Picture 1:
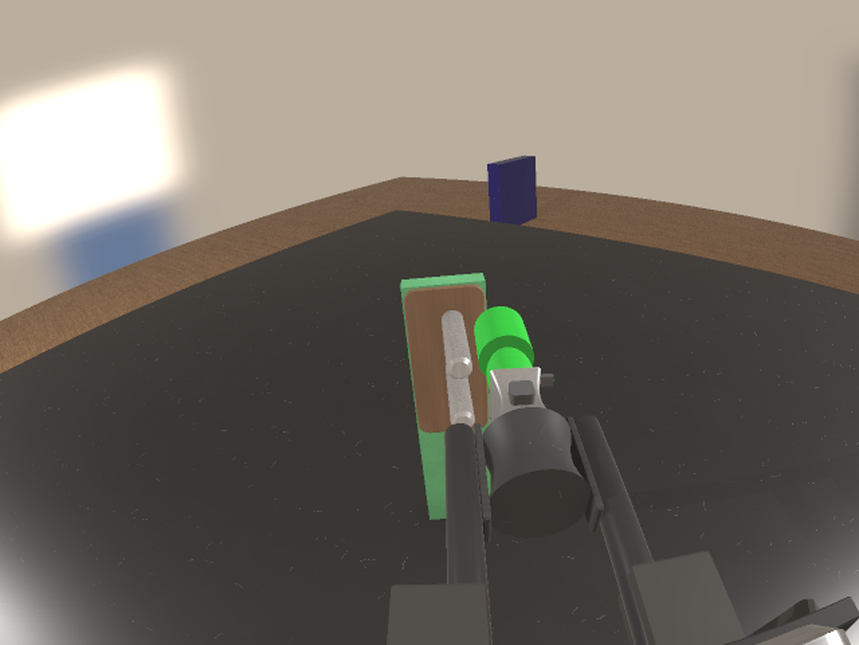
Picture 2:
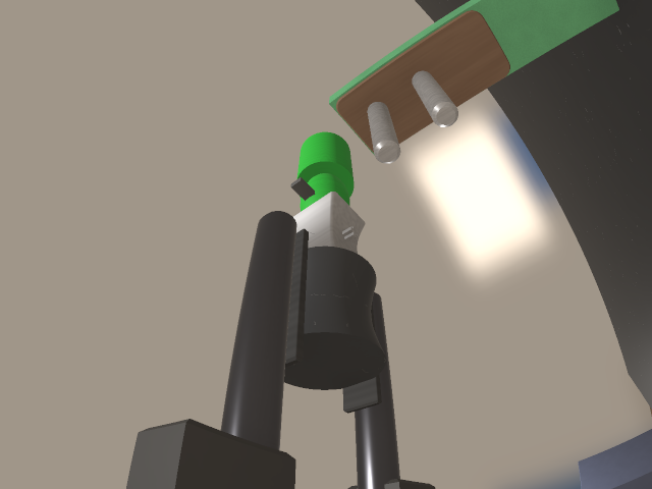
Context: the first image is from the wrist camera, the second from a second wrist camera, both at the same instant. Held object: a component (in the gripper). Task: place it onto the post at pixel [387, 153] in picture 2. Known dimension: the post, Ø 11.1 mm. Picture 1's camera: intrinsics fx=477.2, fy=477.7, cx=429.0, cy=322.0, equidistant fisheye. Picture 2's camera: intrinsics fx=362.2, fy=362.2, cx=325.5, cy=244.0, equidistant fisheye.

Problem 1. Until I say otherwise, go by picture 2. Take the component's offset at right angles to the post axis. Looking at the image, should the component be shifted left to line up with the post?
No
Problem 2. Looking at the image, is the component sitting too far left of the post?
Yes
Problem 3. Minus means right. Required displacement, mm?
-25.3 mm
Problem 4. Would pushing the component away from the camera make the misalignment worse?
No
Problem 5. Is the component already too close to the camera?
Yes
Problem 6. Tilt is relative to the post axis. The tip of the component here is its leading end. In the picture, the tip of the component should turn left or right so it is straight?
right
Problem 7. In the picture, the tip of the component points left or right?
left
